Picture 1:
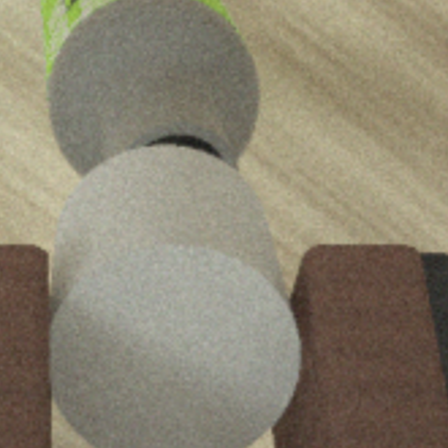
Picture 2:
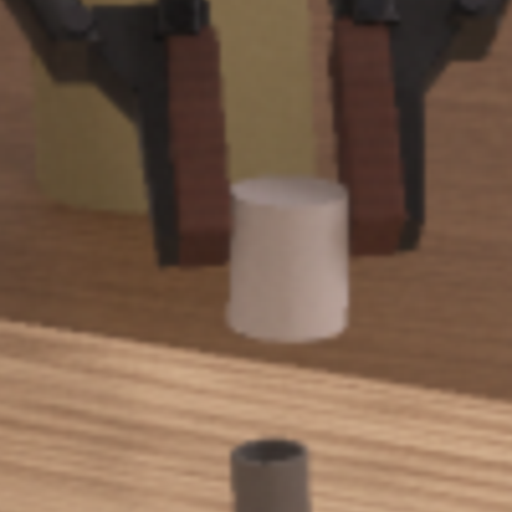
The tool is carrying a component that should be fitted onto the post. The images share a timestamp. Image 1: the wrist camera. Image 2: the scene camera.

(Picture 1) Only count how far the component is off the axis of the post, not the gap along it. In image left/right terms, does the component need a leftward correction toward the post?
No
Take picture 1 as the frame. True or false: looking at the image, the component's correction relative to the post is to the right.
True
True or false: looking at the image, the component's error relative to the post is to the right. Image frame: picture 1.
False
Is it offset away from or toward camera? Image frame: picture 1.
Toward
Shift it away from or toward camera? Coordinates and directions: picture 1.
Away
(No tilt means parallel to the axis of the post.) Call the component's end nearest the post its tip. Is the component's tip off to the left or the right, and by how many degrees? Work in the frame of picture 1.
The right, 3°
